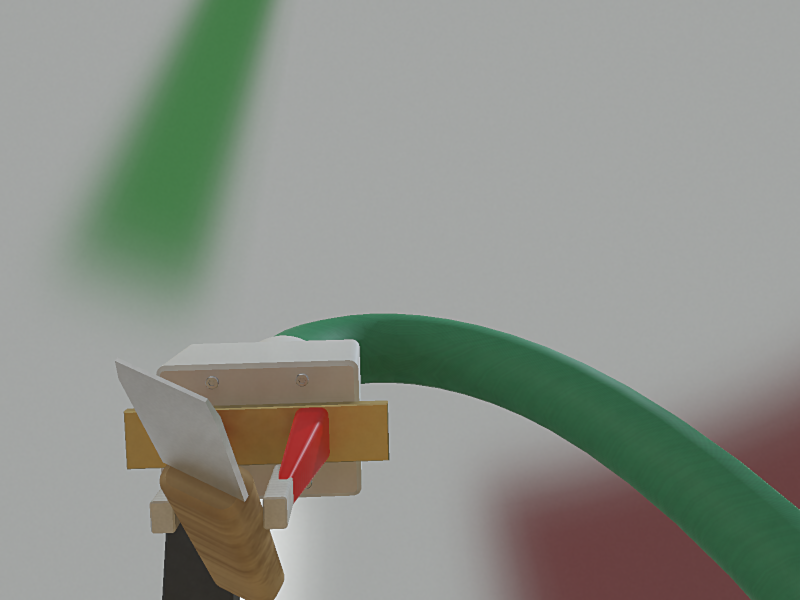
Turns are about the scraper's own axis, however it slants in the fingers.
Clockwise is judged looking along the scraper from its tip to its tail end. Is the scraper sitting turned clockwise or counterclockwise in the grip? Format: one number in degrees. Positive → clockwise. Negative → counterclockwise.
28
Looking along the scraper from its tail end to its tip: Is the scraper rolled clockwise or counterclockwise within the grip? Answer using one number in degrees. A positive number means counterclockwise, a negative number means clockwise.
28
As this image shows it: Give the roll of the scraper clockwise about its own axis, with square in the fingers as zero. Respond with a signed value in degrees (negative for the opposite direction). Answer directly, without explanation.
28
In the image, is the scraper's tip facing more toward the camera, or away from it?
toward
